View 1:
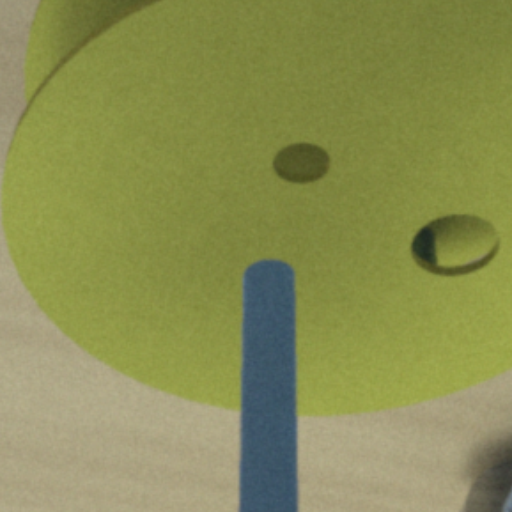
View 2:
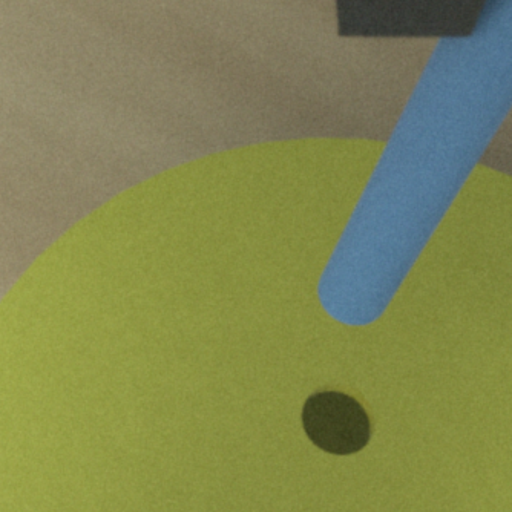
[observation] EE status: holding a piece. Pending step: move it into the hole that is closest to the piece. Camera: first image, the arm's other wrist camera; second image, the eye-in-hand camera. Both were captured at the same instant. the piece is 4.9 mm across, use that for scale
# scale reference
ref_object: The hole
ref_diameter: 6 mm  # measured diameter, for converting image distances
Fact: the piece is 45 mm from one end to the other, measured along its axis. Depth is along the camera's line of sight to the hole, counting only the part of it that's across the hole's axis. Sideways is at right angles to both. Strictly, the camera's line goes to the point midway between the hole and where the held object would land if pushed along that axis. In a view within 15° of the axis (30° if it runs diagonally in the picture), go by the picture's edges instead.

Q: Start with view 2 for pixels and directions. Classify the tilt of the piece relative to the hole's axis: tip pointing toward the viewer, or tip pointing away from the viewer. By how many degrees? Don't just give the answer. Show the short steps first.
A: If it were straight, the piece would be seen about 29° from end-on
It's seen about 29° from end-on
Its tail end leans 29 - 29 = 0°
So: 0 degrees

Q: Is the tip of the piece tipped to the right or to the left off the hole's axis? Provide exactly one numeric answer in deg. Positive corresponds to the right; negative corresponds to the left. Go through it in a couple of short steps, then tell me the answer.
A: Tip at (353, 292)
30 mm back along its center line: (500, 29)
If it were straight, that would be at (500, 29)
The difference has a component of 0.0 px to the left
At about 20.78 px/mm, that's 0.0 / 20.78 = 0.0 mm
Its tail end leans asin(0.0 / 30) = 0° that way
So: 0

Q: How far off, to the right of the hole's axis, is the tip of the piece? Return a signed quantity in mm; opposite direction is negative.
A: -3.9

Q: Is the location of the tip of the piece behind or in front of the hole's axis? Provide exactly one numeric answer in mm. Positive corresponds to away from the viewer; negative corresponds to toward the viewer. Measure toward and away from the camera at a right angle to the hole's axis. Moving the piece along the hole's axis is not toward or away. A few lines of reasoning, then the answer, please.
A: View 2: tip at (353, 292), hole at (338, 419)
View 1: tip at (269, 276), hole at (302, 163)
Let g be the gap along the axis, d the offset away from view 2's camera, and s the offset to the right in view 2
s ≈ -3.9 mm
In view 2 it looks 7.7 mm out along the axis: 0.41 g + 0.91 d + 0.04 s = 7.7
In view 1 it looks 10.8 mm out along the axis: 0.69 g - 0.66 d + 0.31 s = 10.8
Solving: g = 17.9 mm, d = 0.6 mm
So: +0.6
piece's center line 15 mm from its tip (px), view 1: (268, 400)
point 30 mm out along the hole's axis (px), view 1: (306, 386)
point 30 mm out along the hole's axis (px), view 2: (452, 248)
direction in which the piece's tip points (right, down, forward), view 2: [-0.16, 0.42, 0.89]
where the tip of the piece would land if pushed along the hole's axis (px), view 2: (299, 388)
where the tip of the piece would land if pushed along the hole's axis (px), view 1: (269, 149)

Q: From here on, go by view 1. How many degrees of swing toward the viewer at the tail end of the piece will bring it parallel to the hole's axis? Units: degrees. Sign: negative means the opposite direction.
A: 0
